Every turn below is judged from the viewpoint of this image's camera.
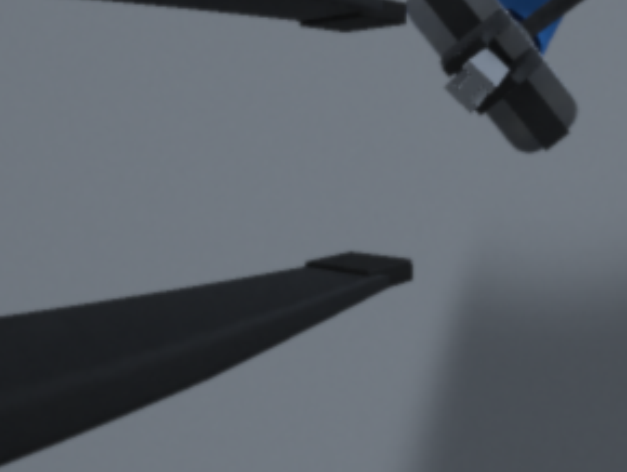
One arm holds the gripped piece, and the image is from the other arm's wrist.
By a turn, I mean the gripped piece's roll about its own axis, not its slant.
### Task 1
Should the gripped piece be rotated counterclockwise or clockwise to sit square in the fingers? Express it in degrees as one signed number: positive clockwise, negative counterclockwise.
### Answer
8
